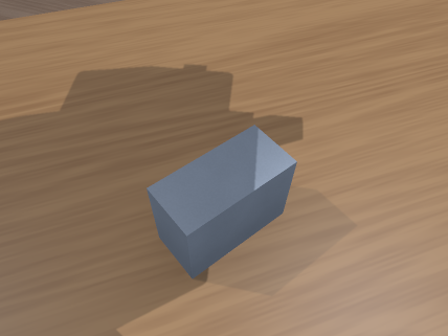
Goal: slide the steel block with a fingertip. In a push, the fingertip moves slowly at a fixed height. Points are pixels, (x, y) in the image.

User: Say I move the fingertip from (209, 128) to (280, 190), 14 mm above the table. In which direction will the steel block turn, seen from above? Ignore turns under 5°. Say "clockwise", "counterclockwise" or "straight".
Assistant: clockwise
